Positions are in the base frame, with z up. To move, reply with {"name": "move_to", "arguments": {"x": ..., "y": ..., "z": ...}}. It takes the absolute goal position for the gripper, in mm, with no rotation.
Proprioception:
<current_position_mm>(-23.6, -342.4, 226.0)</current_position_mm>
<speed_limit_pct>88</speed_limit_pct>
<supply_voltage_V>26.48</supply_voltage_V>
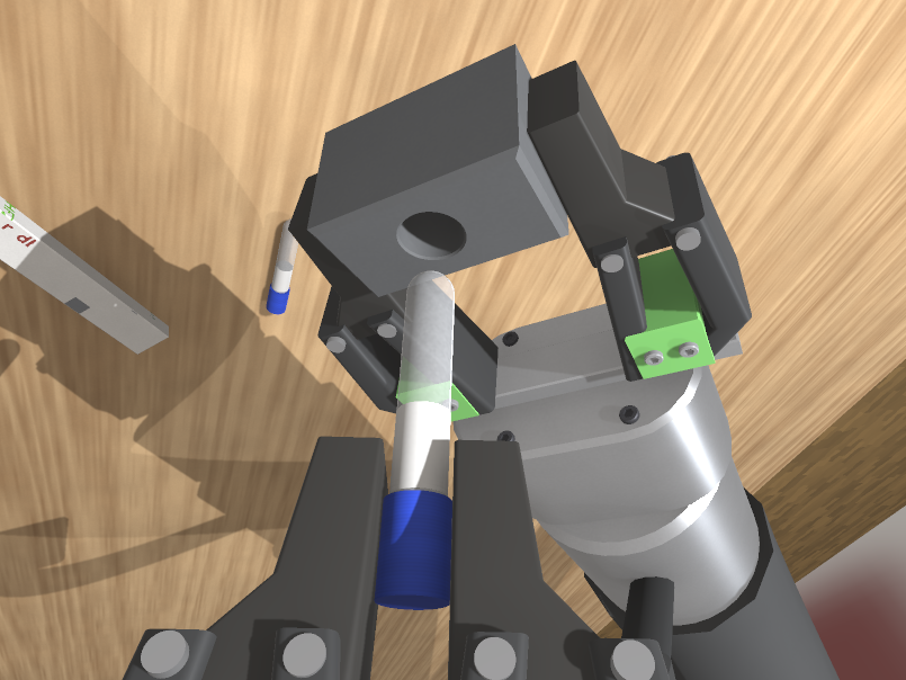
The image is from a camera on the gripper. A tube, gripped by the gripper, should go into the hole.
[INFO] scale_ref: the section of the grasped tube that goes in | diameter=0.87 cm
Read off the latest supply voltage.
26.48 V
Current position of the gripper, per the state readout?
(-23.6, -342.4, 226.0)
